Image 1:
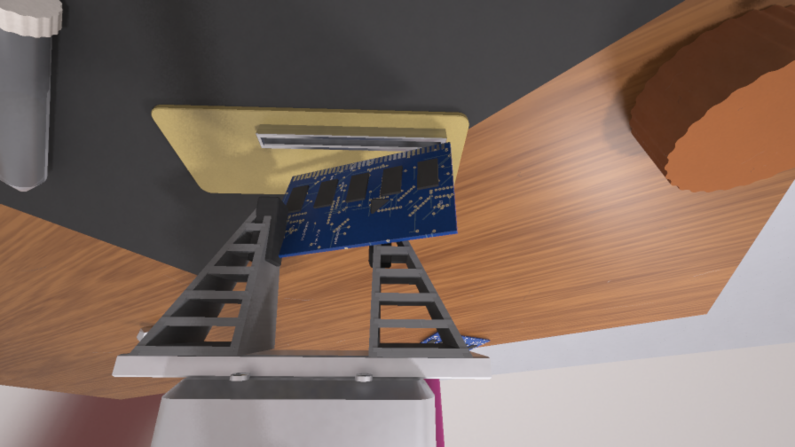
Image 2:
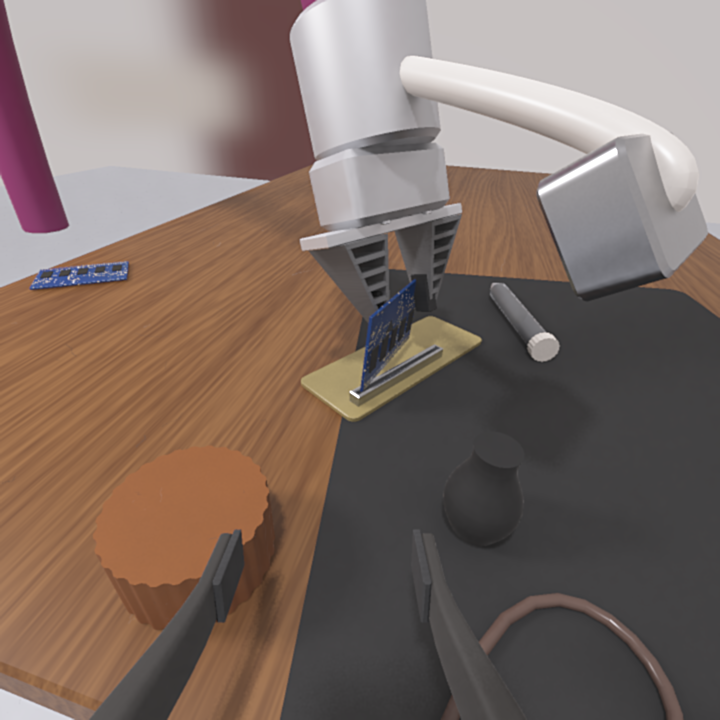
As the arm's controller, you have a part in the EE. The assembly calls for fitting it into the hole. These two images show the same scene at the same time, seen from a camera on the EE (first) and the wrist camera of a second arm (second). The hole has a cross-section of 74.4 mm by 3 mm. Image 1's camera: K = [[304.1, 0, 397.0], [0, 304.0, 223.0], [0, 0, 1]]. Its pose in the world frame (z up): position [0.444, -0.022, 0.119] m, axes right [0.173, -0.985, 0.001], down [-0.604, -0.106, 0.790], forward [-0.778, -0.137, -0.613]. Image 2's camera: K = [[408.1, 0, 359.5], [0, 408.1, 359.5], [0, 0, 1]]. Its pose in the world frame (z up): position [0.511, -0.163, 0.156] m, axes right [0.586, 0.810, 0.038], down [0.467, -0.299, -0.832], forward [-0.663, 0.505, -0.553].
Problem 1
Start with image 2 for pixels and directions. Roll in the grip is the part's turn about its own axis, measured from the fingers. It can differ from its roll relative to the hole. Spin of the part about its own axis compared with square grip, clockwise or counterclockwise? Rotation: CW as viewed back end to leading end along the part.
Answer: counterclockwise
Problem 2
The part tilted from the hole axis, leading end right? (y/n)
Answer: no
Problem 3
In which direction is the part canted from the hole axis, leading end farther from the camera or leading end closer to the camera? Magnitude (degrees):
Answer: closer, 1.9 degrees
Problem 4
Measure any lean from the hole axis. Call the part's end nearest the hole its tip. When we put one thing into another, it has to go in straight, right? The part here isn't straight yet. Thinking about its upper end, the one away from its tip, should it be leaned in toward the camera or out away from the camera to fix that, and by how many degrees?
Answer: In toward the camera, 1.9 degrees.
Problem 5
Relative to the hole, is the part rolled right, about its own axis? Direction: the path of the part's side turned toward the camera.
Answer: yes
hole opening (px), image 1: [352, 143]
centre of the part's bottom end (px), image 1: [366, 161]
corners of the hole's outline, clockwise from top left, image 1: [262, 138], [440, 143], [439, 148], [265, 144]
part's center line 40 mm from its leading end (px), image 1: [351, 235]
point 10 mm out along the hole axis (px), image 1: [350, 159]
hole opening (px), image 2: [400, 367]
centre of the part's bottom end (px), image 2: [387, 362]
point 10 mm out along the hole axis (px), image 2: [402, 354]
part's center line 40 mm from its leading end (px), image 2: [397, 302]
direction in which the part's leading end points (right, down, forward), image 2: [-0.10, 0.84, 0.53]
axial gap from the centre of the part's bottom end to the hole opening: 3 mm
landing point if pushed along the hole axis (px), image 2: [386, 366]
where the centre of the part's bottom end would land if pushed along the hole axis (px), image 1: [366, 156]
